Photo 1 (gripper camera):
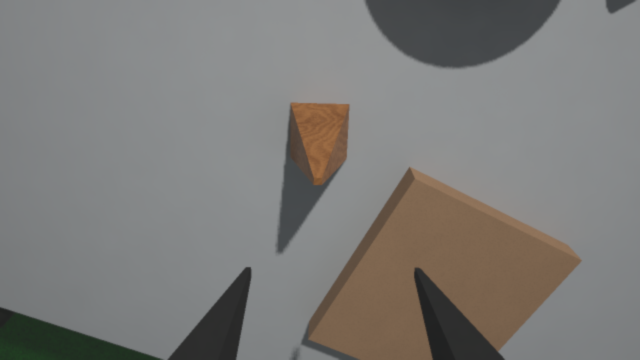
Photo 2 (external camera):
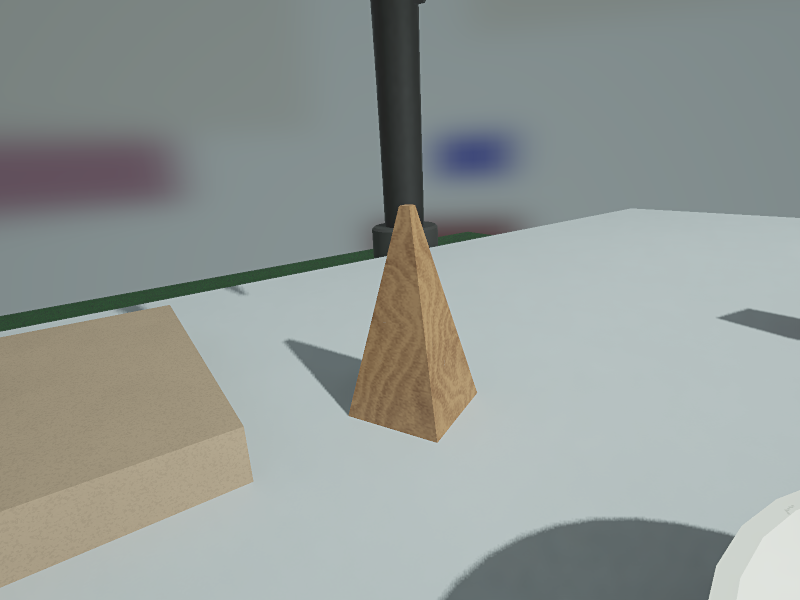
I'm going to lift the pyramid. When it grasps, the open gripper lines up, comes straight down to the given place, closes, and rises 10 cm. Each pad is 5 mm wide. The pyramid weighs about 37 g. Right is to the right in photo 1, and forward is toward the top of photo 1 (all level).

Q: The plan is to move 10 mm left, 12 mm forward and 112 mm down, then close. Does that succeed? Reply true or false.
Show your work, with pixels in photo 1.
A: Open fingertips: (260, 147) and (366, 147)
Their height above the table: 53 mm
Way in: clear.
The fingers overlap it by 26 mm from their tips.
Width at the pads: 19 mm
Once gripped, the pads press on it about 10° from head-on.
Weight: about 37 g
Center of mass: (319, 142), 7 mm horizontally from the middle of where it's gripped
The pads can hold that.
Answer: true
